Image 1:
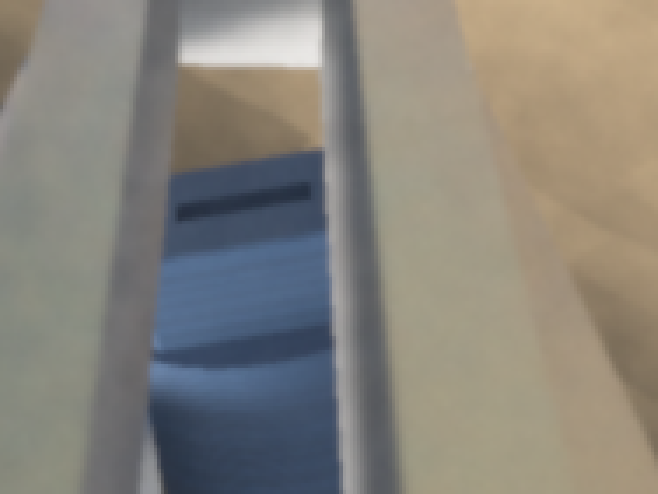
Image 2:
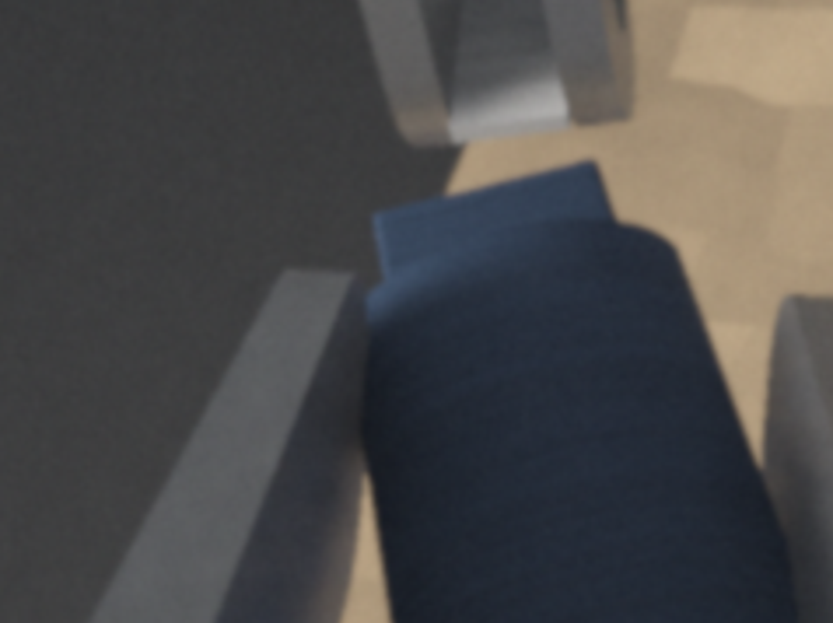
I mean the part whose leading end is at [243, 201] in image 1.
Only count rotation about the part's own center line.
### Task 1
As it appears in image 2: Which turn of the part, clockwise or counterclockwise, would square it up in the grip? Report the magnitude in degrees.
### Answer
Clockwise, 11°
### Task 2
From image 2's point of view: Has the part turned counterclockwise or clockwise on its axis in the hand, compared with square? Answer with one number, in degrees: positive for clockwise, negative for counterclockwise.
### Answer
-11
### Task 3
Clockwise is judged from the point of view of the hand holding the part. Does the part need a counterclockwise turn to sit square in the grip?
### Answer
No
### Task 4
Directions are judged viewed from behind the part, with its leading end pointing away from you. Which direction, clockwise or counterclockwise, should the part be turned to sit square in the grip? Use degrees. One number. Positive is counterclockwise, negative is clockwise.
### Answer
-11
